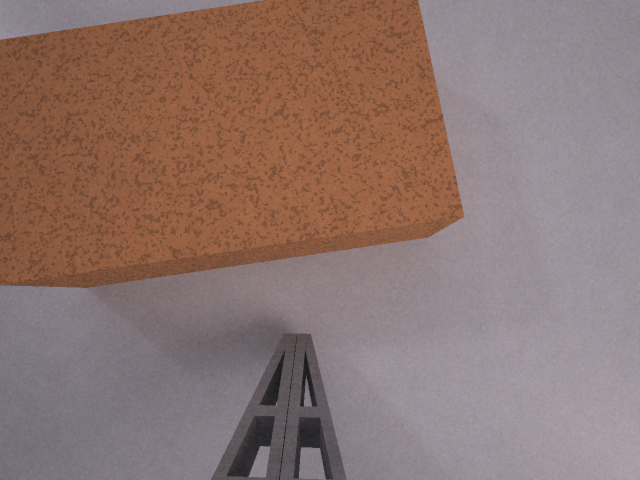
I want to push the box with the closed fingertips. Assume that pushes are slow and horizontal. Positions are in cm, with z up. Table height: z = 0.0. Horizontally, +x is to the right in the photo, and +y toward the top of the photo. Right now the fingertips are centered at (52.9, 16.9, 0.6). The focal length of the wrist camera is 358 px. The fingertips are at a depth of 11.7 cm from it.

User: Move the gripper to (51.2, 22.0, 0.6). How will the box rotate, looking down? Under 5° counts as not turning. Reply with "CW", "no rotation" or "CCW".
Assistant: no rotation
